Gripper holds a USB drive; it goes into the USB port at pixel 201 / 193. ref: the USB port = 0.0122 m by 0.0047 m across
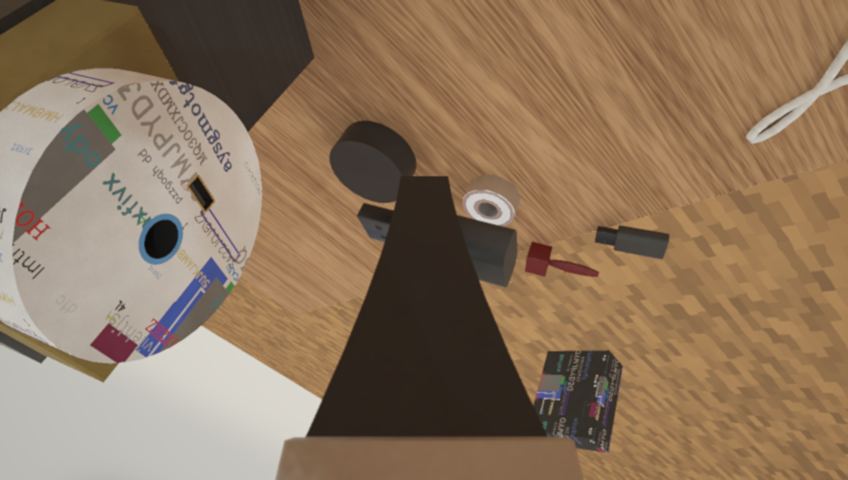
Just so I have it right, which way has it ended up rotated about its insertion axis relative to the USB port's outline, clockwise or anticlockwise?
Anticlockwise

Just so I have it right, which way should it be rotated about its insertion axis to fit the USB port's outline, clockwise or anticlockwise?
Clockwise

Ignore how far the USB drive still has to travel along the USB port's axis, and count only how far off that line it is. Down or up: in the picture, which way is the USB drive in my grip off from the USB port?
up

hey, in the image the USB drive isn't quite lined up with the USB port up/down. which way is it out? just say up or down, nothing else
up

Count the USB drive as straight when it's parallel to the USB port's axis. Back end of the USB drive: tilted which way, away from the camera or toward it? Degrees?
Toward the camera, 4°

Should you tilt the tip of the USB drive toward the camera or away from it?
toward

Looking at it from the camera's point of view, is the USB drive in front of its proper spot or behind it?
front

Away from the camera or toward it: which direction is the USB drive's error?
Toward the camera.

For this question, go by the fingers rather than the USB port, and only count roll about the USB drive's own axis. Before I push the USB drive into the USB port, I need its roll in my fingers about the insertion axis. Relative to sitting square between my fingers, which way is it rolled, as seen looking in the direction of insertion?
Counterclockwise

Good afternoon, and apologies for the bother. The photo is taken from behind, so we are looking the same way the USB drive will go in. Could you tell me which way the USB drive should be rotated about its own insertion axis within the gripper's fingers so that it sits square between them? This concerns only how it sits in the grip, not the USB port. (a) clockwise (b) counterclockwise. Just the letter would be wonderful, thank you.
a
